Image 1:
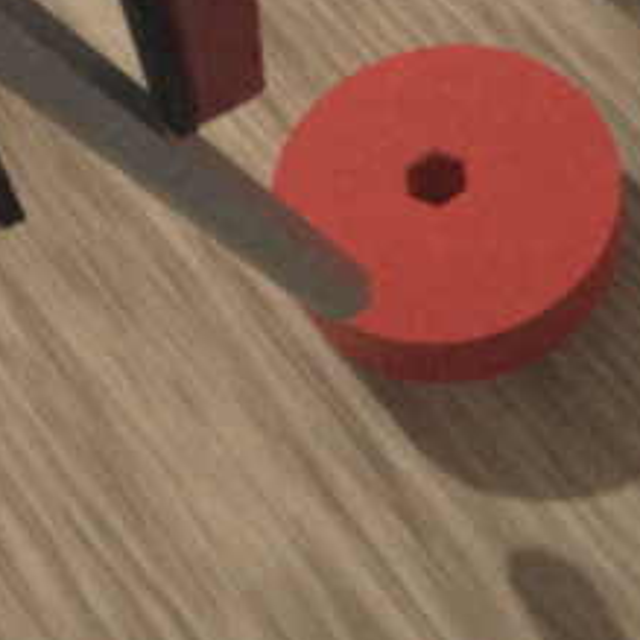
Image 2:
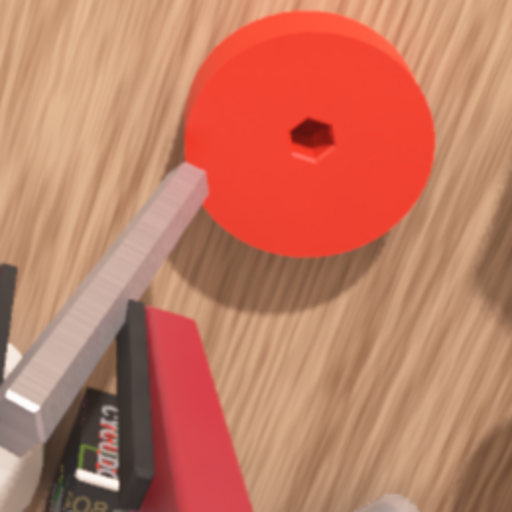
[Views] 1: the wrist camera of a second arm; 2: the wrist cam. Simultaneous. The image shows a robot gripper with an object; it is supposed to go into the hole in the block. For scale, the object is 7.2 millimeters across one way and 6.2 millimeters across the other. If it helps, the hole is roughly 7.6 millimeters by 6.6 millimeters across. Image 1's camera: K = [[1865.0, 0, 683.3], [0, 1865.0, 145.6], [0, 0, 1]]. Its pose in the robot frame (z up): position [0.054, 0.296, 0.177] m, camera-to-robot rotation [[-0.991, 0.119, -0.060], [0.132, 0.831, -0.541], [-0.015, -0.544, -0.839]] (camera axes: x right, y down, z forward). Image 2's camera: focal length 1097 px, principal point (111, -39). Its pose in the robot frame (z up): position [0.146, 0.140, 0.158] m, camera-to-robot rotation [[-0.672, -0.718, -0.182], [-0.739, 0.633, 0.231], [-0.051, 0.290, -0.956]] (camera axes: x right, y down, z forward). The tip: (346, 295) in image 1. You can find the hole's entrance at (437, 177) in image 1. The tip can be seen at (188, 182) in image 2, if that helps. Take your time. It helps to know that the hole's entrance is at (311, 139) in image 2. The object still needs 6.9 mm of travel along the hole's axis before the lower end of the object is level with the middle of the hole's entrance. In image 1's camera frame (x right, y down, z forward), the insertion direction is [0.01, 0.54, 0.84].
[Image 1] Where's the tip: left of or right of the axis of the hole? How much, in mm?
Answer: Left, 13.4 mm
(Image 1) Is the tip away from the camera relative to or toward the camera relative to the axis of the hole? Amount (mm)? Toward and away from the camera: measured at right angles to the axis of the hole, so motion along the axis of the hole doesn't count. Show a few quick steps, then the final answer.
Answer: Image 1: tip at (346, 295), hole at (437, 177)
Image 2: tip at (188, 182), hole at (311, 139)
Let g be the gap along the axis, d the offset away from image 1's camera, and s the offset to the right in image 1
s ≈ -13.4 mm
In image 1 it looks -10.2 mm out along the axis: 0.54 g + 0.84 d + 0.05 s = -10.2
In image 2 it looks 1.9 mm out along the axis: 0.45 g - 0.53 d + 0.72 s = 1.9
Solving: g = 7.0 mm, d = -15.8 mm
So: Toward, 15.8 mm
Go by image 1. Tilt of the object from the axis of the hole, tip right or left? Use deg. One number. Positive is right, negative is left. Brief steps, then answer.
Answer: Tip at (346, 295)
50 mm back along its center line: (93, 100)
If it were straight, that would be at (249, 18)
The difference has a component of 173.3 px left
At about 12.0 px/mm, that's 173.3 / 12.0 = 14.4 mm
Its tail end leans asin(14.4 / 50) = 17° that way, so its tip points right
So: 17
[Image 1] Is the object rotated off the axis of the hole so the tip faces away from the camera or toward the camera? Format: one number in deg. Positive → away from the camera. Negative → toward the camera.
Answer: 3
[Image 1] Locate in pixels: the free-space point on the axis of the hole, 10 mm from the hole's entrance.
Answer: (426, 130)
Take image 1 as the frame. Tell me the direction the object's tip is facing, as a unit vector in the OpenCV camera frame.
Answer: [0.27, 0.40, 0.87]
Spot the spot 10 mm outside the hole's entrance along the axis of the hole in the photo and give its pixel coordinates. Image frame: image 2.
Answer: (319, 168)
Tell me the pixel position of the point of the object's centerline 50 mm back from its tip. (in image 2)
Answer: (86, 324)
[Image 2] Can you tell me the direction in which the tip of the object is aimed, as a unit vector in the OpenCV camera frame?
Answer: [0.31, -0.15, 0.94]
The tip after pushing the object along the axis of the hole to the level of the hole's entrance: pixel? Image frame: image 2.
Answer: (188, 162)
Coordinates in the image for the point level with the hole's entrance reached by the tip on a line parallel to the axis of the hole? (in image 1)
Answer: (356, 325)
